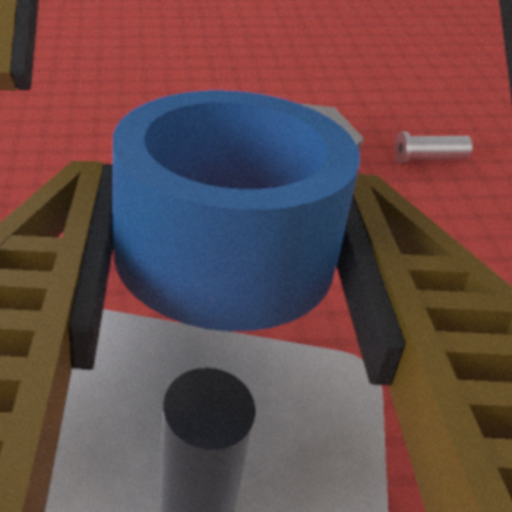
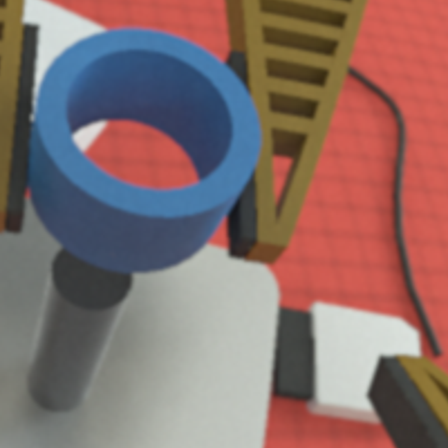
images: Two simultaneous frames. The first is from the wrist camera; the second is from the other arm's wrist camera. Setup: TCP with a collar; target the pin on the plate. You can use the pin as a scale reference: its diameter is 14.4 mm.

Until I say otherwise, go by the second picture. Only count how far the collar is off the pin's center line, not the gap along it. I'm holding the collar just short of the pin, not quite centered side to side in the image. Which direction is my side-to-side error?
Rightward.

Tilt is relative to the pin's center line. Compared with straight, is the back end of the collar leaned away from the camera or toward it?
Toward the camera

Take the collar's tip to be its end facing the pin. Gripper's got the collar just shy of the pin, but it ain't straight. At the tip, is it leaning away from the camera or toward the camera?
Away

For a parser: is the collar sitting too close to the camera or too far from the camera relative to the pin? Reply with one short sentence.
It is too close to the camera.

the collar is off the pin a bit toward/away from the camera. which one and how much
toward, 3.0 mm
